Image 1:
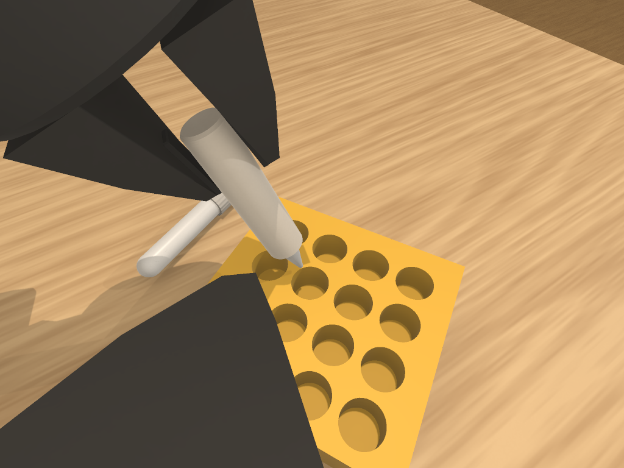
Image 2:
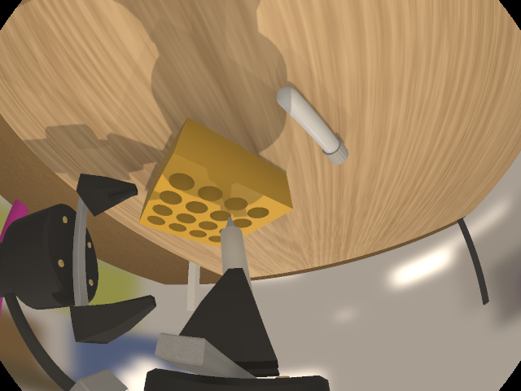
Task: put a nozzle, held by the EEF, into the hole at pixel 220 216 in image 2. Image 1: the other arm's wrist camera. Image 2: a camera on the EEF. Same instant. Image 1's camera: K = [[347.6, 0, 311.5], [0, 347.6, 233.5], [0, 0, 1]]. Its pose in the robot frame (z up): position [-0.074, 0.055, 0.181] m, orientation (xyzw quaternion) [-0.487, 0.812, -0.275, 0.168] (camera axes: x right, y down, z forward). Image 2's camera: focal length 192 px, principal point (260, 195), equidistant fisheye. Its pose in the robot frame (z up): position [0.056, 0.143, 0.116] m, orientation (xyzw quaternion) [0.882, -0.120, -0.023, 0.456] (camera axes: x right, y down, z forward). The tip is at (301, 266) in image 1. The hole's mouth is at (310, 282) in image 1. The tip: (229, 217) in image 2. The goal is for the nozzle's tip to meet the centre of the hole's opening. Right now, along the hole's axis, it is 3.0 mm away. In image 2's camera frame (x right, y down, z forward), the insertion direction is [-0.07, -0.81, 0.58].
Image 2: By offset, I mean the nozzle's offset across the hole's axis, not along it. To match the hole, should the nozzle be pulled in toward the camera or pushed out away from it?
Pushed out
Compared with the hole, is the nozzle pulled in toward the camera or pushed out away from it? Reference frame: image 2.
Pulled in
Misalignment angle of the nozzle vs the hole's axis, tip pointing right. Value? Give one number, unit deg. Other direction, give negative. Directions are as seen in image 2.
-4
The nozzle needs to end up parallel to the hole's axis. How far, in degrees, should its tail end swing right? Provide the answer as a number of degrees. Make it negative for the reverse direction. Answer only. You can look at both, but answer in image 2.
-4
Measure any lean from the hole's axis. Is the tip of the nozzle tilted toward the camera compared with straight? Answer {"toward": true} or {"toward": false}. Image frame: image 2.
{"toward": false}
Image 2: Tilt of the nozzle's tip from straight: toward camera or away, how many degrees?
Away, 20°
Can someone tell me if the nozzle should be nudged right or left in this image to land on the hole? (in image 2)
It should be nudged left.
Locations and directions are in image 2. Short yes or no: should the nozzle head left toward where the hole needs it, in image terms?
Yes
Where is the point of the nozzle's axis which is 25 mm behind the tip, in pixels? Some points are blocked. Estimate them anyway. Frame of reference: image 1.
(279, 234)
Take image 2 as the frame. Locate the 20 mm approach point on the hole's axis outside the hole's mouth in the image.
(219, 238)
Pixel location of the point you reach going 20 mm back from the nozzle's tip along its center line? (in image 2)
(231, 235)
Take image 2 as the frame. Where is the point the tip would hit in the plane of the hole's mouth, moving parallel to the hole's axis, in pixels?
(229, 214)
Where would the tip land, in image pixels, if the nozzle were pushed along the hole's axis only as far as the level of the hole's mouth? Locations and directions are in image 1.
(301, 269)
